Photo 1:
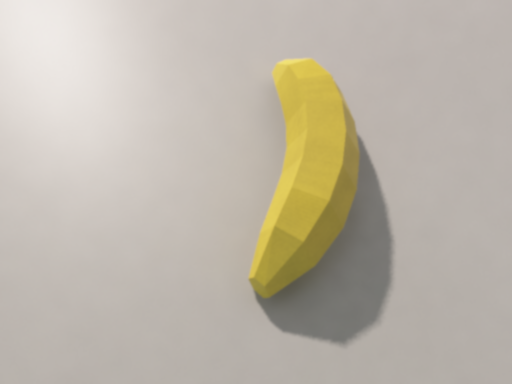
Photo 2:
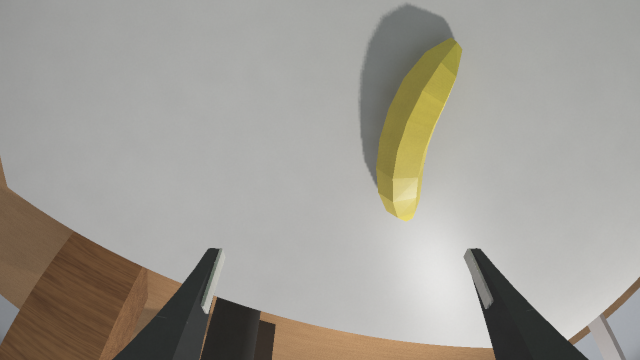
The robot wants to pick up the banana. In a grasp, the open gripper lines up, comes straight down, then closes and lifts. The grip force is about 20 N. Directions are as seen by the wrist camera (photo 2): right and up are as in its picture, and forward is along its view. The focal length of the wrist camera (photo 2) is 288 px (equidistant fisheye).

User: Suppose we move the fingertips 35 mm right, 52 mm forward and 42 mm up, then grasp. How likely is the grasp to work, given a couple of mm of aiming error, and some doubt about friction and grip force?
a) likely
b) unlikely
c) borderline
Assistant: c

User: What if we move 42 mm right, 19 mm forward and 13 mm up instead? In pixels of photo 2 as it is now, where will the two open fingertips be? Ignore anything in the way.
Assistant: (345, 208) and (521, 206)

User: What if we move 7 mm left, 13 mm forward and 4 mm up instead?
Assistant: (218, 234) and (435, 237)

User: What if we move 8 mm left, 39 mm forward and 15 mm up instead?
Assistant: (233, 200) and (411, 202)

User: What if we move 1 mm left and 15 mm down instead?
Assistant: (224, 292) and (458, 291)

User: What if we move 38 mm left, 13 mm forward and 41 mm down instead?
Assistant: (164, 326) and (354, 343)

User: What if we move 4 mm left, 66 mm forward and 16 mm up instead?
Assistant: (255, 196) and (404, 198)

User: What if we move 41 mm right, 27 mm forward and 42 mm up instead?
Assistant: (340, 138) and (509, 146)

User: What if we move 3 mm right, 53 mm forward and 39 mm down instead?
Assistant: (265, 298) and (418, 297)
